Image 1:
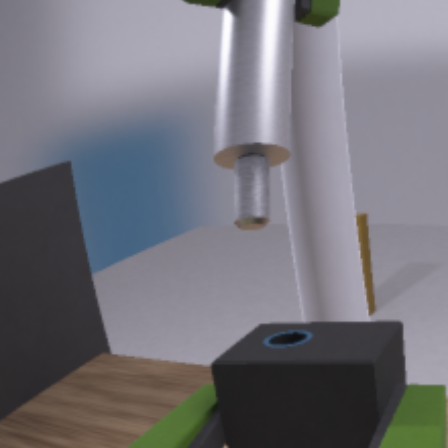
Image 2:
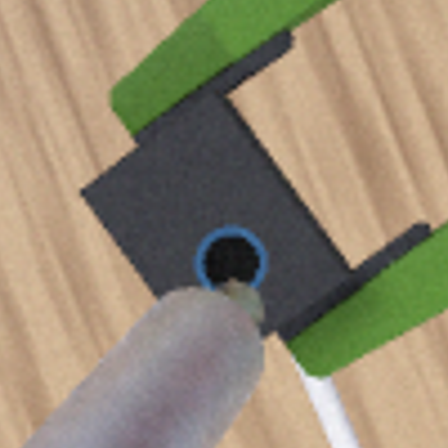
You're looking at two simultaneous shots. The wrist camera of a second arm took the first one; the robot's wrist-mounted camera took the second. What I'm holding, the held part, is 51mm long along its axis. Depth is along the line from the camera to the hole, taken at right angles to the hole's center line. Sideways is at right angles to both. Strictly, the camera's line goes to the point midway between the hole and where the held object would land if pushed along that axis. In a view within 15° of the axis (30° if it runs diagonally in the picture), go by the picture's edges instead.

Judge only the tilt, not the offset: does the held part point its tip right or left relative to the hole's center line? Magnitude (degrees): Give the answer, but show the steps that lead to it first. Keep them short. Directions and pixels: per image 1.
Tip at (252, 227)
30 mm back along its center line: (255, 48)
If it were straight, that would be at (243, 25)
The difference has a component of 11.4 px right
At about 6.58 px/mm, that's 11.4 / 6.58 = 1.7 mm
Its tail end leans asin(1.7 / 30) = 3° that way, so its tip points left
Answer: 3 deg left
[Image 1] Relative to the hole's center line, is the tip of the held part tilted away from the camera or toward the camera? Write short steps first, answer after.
If it were straight, the held part would be seen about 83° from end-on
It's seen about 104° from end-on
Its tail end leans 104 - 83 = 21° away from the camera, so its tip points toward the camera
Answer: toward
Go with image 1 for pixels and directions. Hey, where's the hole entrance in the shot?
(287, 338)
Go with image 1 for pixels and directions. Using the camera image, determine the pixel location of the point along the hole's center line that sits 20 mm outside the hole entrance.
(274, 208)
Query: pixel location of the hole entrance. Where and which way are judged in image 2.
(231, 262)
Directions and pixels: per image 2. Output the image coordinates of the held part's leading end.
(238, 304)
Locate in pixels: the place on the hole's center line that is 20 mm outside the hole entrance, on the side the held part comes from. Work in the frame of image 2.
(211, 273)
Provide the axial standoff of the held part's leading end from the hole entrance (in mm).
17.5
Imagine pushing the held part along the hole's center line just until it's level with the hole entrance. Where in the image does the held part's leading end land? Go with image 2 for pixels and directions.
(252, 291)
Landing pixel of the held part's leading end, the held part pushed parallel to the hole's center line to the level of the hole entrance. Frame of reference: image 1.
(265, 339)
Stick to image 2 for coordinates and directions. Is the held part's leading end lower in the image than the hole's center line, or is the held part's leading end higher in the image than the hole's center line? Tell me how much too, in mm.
3.2 mm lower
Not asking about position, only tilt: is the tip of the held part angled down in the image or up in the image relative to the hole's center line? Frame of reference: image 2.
up
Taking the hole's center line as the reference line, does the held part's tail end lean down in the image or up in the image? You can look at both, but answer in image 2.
down
